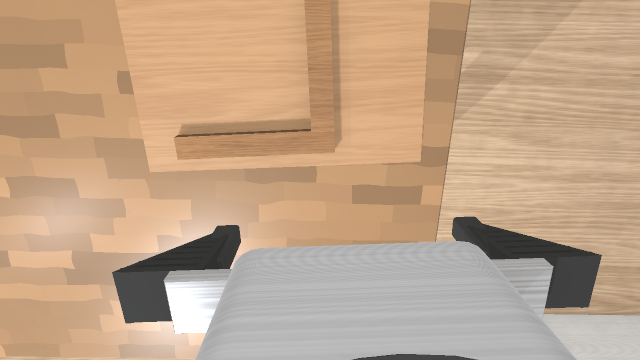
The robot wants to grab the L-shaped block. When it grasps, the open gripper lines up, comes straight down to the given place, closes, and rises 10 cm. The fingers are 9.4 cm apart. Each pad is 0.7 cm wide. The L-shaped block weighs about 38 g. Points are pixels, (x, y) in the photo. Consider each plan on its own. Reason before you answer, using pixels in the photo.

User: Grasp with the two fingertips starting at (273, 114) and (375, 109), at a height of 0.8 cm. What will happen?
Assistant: Way in: clear.
The fingers overlap it by 0.3 cm from their tips.
Width at the pads: 2.1 cm
Once gripped, the pads press on it head-on.
Weight: about 38 g
Center of mass: (282, 112), 3.7 cm horizontally from the middle of where it's gripped
The pads can hold that.
Answer: It's held firmly, and lifts cleanly.

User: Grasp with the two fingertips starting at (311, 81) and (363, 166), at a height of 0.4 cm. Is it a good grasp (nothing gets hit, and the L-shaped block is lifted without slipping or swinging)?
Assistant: Way in: a finger hits the L-shaped block at (315, 78).
Answer: No.

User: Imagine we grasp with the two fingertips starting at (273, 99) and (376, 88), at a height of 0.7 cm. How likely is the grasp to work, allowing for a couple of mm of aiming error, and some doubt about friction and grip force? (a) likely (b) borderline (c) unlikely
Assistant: Way in: clear.
The fingers overlap it by 0.5 cm from their tips.
Width at the pads: 2.1 cm
Once gripped, the pads press on it head-on.
Weight: about 38 g
Center of mass: (282, 112), 3.9 cm horizontally from the middle of where it's gripped
The pads can hold that.
Answer: a

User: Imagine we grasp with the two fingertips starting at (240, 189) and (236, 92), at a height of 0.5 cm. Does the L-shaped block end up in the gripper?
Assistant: Way in: clear.
The fingers overlap it by 0.7 cm from their tips.
Width at the pads: 2.1 cm
Once gripped, the pads press on it head-on.
Weight: about 38 g
Center of mass: (282, 112), 5.2 cm horizontally from the middle of where it's gripped
The pads can hold that.
Answer: Yes.

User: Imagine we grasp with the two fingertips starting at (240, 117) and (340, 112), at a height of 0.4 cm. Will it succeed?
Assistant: Way in: clear.
The fingers overlap it by 0.7 cm from their tips.
Width at the pads: 2.1 cm
Once gripped, the pads press on it head-on.
Weight: about 38 g
Center of mass: (282, 112), 3.7 cm horizontally from the middle of where it's gripped
The pads can hold that.
Answer: Yes

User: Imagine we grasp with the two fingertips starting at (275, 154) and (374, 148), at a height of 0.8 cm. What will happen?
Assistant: Way in: a finger hits the L-shaped block at (273, 150).
Answer: A finger hits the L-shaped block on the way in.
